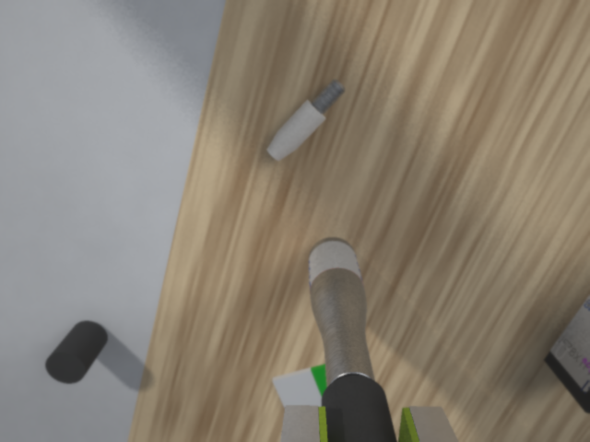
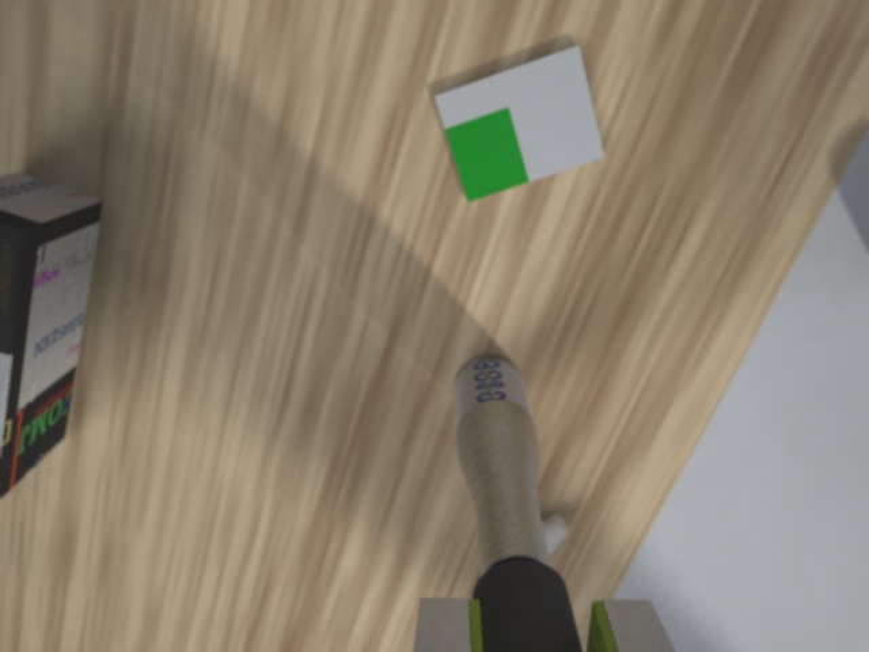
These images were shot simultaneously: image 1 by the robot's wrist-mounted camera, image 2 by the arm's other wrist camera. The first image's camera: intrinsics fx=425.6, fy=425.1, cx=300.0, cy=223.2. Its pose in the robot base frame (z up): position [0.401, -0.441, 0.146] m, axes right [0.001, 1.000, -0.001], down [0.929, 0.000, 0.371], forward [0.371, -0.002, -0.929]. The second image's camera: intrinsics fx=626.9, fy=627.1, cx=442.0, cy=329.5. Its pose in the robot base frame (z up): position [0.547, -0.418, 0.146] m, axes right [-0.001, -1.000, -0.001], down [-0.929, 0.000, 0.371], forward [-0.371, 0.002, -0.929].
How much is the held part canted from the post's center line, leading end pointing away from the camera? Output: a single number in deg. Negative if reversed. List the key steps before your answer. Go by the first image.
If it were straight, the held part would be seen about 45° from end-on
It's seen about 45° from end-on
Its back end leans 45 - 45 = 0°
So: 0

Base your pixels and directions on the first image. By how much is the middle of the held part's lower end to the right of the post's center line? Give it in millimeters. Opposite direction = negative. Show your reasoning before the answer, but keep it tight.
Leading end at (353, 400), post at (352, 392)
Gap along the axis ≈ 2.4 mm
Pushed straight on, it lands at (352, 392)
Its miss has a component of 0.1 px to the right
Scale that way ≈ 4.35 px/mm
Offset = 0.1 / 4.35 = 0.0 mm
So: 0.0

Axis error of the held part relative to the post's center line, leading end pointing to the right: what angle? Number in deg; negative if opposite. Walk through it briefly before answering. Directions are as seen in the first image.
Leading end at (353, 400)
10 mm back along its center line: (359, 437)
If it were straight, that would be at (359, 437)
The difference has a component of 0.1 px to the left
At about 4.93 px/mm, that's 0.1 / 4.93 = 0.0 mm
Its back end leans asin(0.0 / 10) = 0° that way
So: 0
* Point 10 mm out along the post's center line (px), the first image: (357, 427)
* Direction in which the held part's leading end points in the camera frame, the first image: [0.00, -0.37, 0.93]
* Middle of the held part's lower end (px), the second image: (519, 596)
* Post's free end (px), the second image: (518, 584)
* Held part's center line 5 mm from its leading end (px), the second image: (523, 622)
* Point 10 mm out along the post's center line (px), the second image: (525, 636)
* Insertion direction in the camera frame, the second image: [0.00, -0.37, 0.93]
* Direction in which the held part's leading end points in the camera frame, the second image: [0.00, -0.37, 0.93]
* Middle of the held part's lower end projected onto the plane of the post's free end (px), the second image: (518, 584)
